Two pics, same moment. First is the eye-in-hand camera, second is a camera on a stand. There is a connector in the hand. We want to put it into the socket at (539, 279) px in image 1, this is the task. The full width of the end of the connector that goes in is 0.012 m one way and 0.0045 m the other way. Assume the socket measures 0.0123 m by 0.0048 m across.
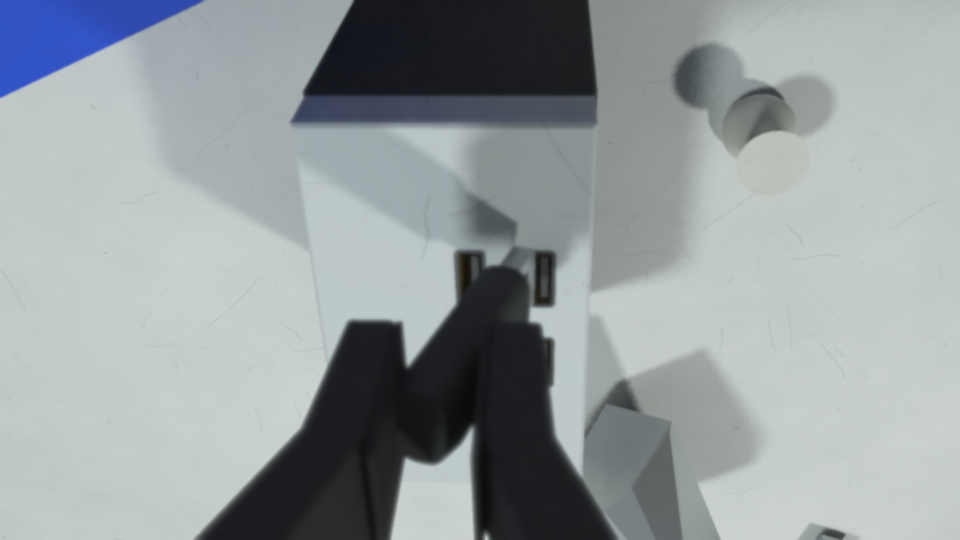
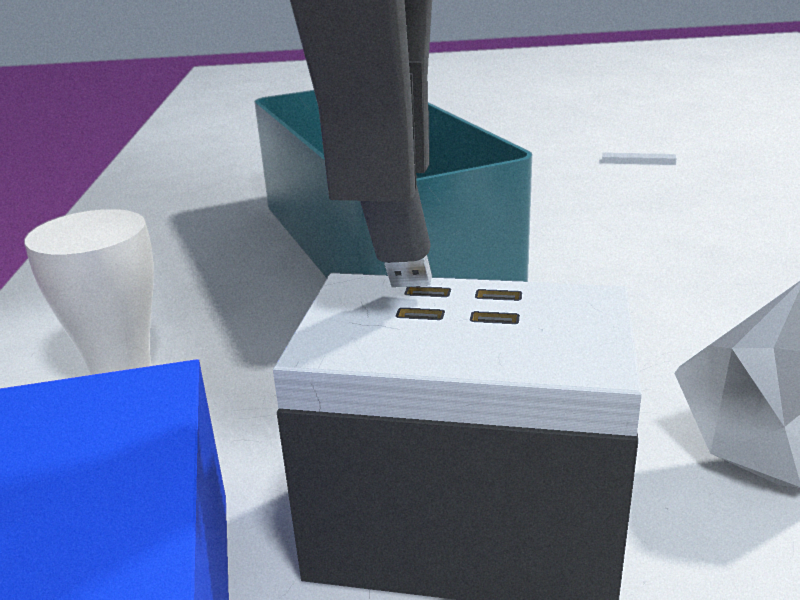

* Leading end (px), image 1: (523, 274)
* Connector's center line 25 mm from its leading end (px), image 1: (481, 337)
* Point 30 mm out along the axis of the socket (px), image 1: (537, 375)
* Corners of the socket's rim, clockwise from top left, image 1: (528, 253), (552, 253), (551, 304), (528, 304)
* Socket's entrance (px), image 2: (427, 291)
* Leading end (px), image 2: (411, 282)
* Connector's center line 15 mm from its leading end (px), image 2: (401, 243)
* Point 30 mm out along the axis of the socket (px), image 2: (424, 199)
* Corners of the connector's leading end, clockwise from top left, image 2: (393, 278), (432, 276), (430, 286), (391, 288)
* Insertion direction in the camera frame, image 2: [0.05, 0.88, 0.47]
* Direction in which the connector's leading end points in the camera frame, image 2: [0.20, 0.72, 0.66]
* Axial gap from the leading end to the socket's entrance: 4.6 mm
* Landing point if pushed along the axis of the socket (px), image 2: (412, 295)
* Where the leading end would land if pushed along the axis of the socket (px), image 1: (524, 261)
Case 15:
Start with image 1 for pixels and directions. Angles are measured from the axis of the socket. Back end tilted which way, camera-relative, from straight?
Toward the camera.
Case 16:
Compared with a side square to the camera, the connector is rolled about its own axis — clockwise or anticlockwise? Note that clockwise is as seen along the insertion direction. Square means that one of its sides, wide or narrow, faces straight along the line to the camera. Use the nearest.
Anticlockwise
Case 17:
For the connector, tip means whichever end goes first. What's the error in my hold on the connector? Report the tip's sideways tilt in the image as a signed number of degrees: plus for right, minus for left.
16°
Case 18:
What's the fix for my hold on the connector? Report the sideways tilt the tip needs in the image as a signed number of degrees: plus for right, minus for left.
-16°
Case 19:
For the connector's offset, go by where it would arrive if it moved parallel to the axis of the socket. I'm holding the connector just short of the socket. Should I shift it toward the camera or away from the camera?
I should shift it away from the camera.
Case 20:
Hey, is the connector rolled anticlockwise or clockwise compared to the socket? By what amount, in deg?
0°
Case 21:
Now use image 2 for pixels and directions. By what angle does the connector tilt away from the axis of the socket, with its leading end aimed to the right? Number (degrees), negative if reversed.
+9
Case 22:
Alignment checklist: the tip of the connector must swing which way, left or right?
left
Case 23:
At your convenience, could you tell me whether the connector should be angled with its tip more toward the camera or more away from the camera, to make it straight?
Toward
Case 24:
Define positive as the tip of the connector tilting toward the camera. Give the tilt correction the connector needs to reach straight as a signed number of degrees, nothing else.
14
